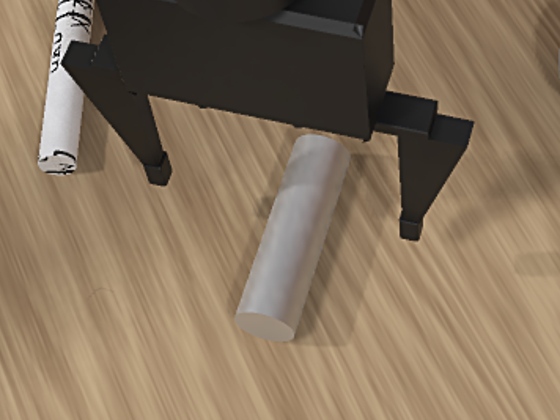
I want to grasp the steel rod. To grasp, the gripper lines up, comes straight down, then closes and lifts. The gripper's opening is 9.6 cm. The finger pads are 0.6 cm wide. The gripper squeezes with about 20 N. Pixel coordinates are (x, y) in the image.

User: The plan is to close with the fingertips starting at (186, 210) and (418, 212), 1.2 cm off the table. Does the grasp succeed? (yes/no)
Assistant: yes
